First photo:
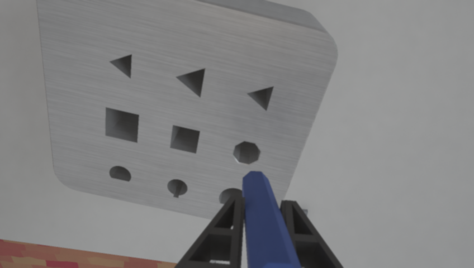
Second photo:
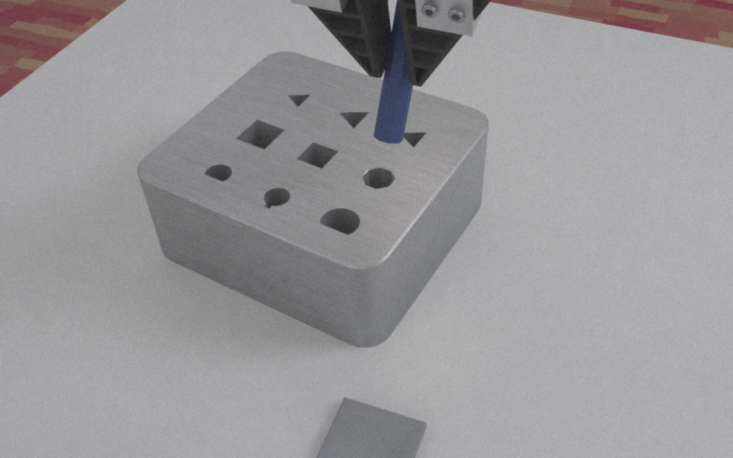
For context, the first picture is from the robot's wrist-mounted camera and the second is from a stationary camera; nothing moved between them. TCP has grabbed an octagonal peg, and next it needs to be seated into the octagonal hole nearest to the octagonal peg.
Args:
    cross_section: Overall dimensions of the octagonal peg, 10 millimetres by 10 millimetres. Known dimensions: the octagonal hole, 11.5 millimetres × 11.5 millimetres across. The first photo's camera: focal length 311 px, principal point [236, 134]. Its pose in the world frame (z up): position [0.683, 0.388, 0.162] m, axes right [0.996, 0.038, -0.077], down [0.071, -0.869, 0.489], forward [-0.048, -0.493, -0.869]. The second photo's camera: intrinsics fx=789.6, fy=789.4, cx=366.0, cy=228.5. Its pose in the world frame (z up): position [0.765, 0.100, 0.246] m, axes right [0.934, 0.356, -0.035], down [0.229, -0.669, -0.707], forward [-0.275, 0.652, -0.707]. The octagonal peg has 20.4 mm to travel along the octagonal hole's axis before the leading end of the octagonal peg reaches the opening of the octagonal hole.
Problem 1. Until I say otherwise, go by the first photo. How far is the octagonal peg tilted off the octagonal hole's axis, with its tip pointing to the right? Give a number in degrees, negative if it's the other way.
-3.8
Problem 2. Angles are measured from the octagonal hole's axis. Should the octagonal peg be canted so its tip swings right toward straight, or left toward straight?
Right
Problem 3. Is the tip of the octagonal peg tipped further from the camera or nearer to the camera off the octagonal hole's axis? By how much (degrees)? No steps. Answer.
further, 21.4°
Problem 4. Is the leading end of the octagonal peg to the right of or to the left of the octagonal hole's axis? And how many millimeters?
right, 4.4 mm
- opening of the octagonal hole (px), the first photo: [246, 153]
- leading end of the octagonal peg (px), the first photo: [255, 183]
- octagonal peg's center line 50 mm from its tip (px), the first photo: [269, 249]
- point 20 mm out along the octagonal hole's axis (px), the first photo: [244, 181]
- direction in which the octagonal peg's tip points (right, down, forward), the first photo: [-0.01, -0.14, 0.99]
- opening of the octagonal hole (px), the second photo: [378, 177]
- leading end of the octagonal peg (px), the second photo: [388, 138]
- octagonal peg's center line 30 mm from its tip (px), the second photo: [402, 57]
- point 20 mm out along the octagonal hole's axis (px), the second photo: [377, 136]
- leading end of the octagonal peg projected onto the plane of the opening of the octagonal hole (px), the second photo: [389, 180]
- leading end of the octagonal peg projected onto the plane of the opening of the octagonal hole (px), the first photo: [256, 154]
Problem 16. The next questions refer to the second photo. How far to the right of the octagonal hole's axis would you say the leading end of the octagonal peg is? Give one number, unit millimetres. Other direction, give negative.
4.0
